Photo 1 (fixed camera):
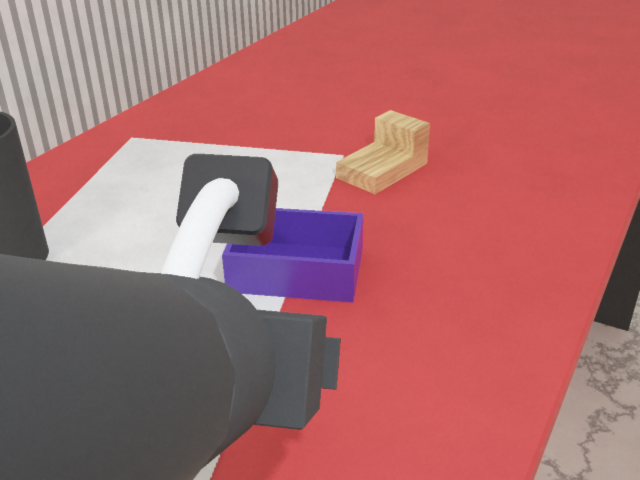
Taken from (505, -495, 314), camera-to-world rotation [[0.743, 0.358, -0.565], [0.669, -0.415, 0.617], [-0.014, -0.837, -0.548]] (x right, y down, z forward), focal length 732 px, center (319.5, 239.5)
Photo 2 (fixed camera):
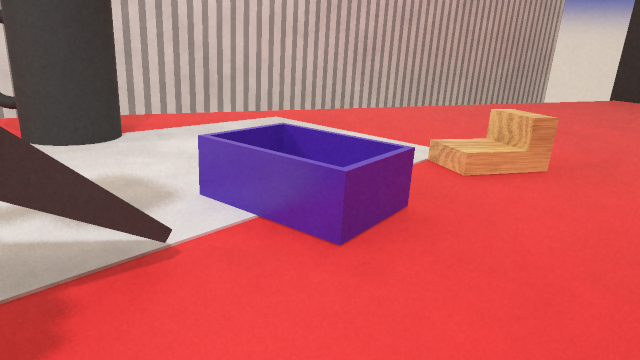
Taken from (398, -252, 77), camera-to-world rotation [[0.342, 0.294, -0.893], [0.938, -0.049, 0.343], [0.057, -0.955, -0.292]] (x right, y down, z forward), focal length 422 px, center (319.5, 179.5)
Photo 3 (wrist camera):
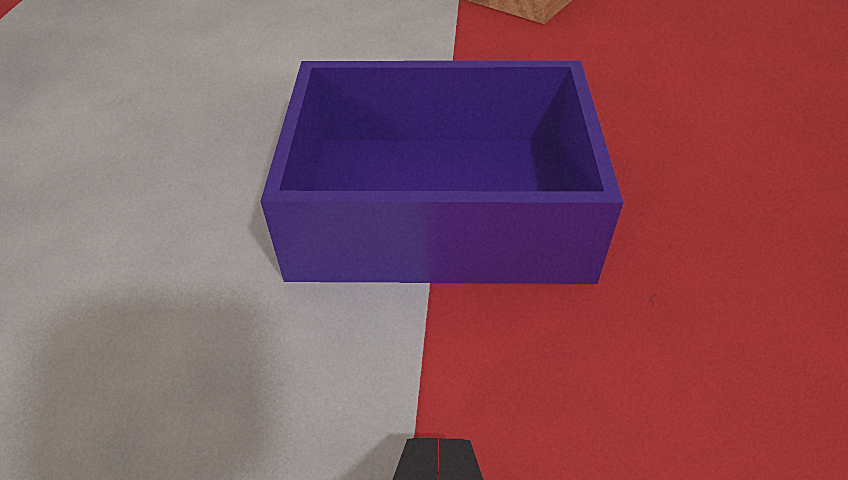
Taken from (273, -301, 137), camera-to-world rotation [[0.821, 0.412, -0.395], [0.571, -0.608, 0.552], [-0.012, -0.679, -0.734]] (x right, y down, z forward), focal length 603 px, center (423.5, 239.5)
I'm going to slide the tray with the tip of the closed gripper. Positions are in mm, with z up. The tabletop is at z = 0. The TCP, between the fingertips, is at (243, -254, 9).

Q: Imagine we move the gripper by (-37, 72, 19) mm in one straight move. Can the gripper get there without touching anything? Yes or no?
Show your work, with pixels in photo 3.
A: Path of the gripper's tip: (438, 447) to (471, 145)
Height above the table: 9 mm to 28 mm
After 54 mm, a finger hits the tray at (442, 226).
Answer: No

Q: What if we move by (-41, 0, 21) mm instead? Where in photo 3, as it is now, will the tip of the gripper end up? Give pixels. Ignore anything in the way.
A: (284, 304)

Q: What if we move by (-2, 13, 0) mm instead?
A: (463, 396)
